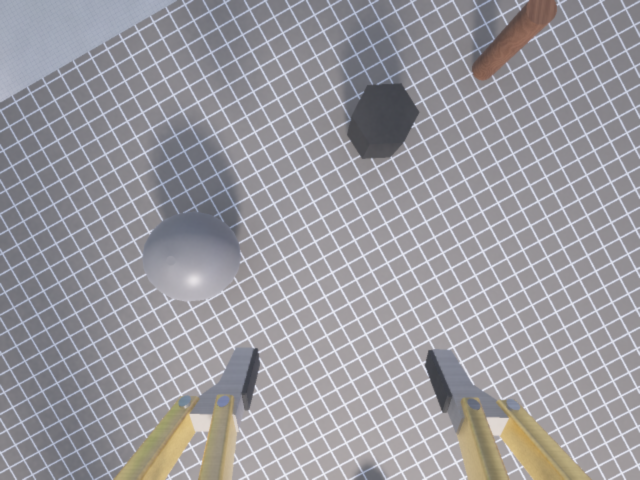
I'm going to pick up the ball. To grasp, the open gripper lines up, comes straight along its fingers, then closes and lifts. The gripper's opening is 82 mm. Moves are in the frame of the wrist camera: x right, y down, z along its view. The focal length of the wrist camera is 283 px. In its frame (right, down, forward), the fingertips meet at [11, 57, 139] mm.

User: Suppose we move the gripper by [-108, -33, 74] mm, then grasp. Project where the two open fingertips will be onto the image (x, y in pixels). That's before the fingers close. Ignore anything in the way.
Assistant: [137, 271] and [245, 272]

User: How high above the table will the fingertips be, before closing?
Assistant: 40 mm

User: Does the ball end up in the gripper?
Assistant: Yes.

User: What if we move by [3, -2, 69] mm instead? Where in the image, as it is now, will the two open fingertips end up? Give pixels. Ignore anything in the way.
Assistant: [283, 314] and [394, 315]

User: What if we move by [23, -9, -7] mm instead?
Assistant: [305, 341] and [481, 343]
